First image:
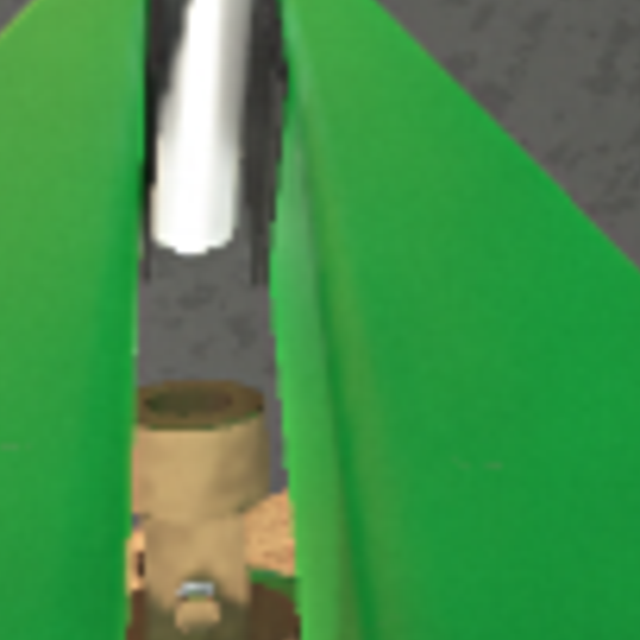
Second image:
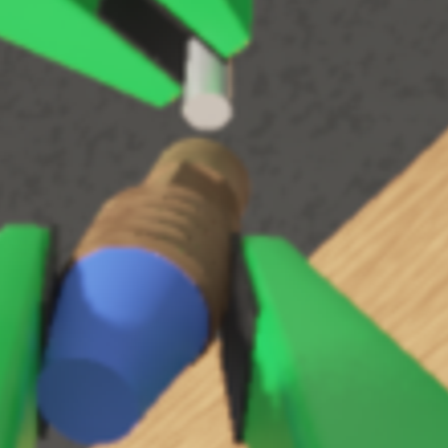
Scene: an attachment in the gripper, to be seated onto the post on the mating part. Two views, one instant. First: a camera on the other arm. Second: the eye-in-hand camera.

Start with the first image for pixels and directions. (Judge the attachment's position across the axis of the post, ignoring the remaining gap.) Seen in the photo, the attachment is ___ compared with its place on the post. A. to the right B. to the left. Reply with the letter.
A
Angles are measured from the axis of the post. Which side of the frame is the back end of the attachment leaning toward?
Right
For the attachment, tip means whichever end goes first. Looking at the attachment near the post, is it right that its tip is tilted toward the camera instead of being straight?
No
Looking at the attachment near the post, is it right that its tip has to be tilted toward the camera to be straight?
Yes
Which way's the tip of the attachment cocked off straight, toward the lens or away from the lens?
Away
